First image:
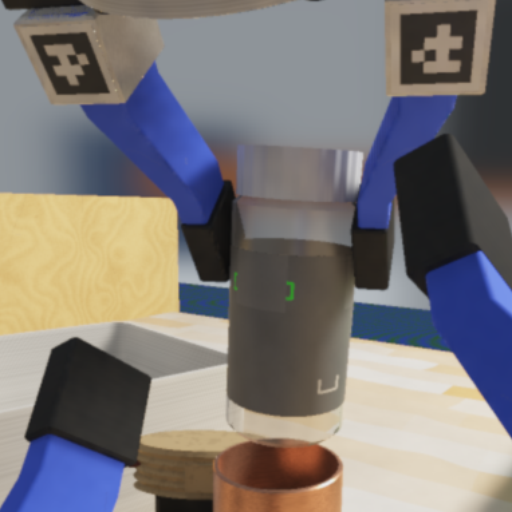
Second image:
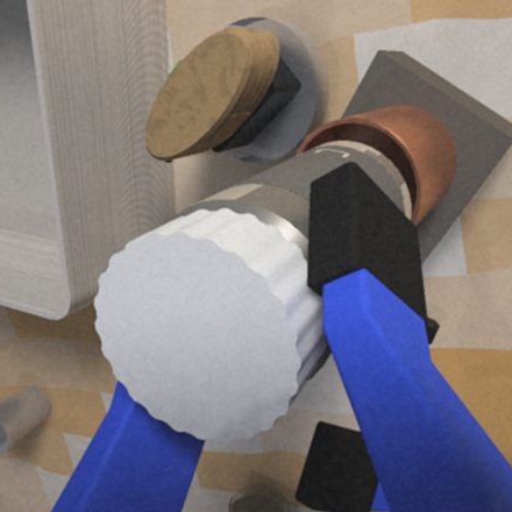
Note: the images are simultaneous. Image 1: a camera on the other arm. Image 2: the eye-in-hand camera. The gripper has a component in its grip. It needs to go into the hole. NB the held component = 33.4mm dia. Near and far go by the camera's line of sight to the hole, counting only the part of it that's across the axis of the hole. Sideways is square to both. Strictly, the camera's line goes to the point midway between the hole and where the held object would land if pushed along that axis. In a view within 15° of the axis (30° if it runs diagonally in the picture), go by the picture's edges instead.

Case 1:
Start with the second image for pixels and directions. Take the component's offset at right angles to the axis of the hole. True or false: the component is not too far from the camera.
True

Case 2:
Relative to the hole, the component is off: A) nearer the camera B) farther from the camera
A

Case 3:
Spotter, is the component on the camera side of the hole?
Yes

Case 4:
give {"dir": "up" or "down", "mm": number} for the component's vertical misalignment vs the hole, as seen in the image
{"dir": "down", "mm": 3}

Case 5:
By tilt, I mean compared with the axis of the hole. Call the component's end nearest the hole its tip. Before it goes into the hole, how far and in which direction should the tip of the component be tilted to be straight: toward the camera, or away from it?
3° toward the camera

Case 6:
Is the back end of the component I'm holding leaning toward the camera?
Yes.

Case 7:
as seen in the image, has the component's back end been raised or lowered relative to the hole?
it's been lowered.

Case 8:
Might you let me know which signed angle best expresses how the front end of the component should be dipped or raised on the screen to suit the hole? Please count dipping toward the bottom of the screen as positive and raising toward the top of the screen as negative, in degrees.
+3°
